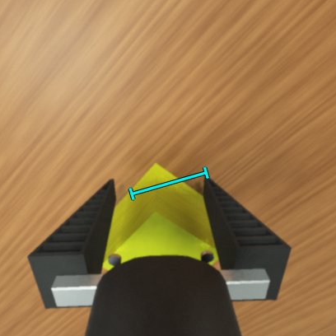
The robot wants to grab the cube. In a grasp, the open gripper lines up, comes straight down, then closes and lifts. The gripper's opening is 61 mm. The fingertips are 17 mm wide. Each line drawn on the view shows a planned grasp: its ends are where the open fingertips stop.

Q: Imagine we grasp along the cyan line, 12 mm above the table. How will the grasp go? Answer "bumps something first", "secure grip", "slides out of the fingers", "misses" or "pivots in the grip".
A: bumps something first
